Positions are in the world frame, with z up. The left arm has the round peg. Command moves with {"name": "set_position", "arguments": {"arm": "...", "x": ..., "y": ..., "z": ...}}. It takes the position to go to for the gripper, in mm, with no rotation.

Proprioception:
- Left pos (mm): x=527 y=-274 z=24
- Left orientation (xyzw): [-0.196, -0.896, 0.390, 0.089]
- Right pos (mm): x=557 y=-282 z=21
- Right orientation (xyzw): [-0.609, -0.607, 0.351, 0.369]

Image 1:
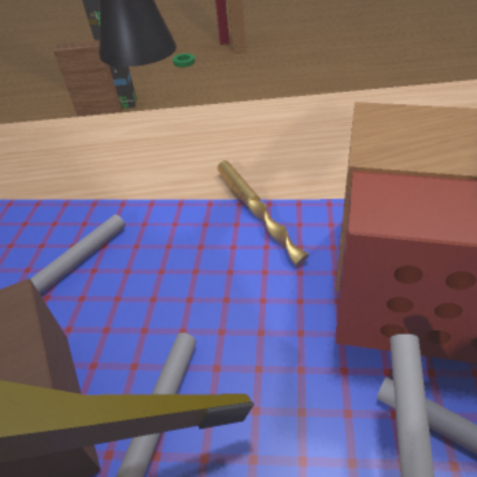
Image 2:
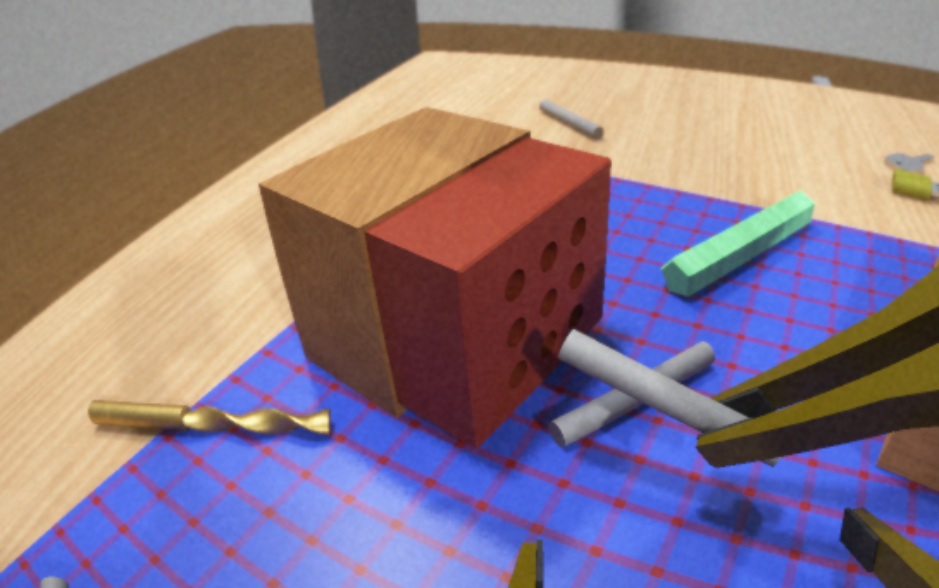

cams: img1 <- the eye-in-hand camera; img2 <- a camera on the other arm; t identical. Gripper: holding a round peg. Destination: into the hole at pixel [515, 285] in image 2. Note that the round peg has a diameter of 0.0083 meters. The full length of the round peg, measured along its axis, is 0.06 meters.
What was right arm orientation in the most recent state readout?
[-0.609, -0.607, 0.351, 0.369]
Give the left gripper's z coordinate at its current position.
24 mm
